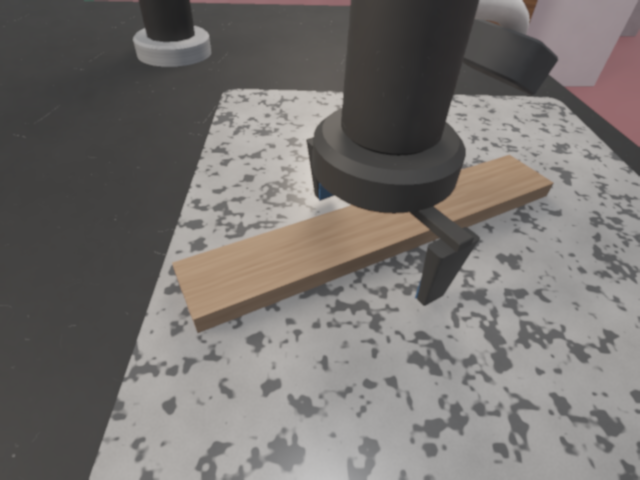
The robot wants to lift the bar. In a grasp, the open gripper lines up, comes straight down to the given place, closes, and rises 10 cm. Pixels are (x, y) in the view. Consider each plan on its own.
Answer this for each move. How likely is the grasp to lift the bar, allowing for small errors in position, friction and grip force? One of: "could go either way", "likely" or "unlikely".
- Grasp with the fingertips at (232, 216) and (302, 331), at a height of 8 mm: likely
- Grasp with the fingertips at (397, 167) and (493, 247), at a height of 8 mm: likely
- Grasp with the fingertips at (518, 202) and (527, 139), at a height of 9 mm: unlikely
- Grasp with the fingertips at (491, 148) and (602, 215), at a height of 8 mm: could go either way
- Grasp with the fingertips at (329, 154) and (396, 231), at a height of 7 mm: unlikely
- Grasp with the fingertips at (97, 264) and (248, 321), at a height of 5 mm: unlikely
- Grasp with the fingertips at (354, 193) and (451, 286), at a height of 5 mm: likely
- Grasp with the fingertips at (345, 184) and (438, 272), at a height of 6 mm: likely
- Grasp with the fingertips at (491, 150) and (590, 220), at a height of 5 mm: likely
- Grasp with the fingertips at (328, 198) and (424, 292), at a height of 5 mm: likely
